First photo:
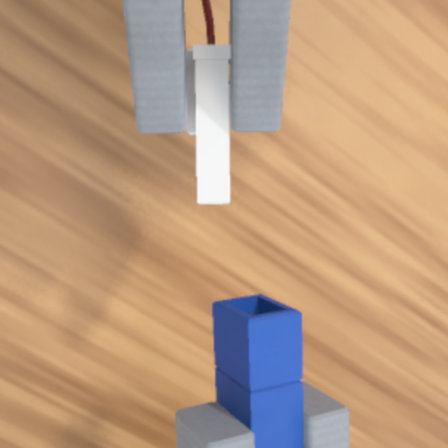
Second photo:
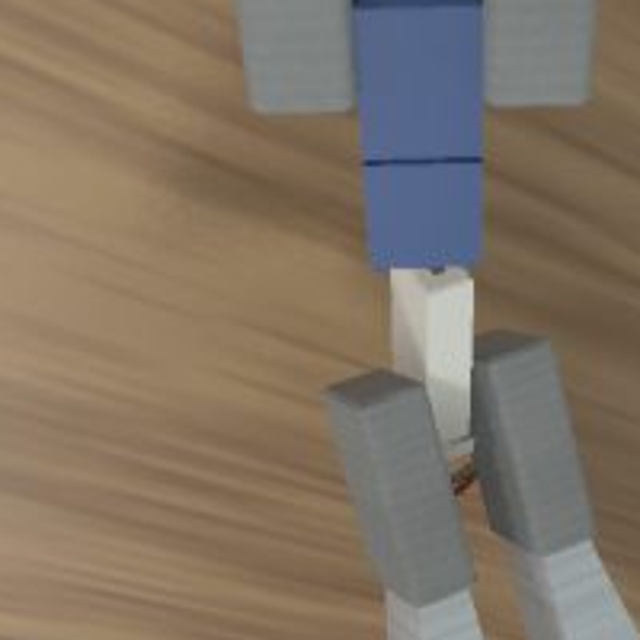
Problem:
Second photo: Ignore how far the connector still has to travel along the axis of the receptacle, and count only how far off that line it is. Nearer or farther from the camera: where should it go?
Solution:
nearer

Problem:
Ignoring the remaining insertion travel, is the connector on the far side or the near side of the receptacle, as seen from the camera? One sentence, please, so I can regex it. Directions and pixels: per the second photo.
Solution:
It is on the far side.
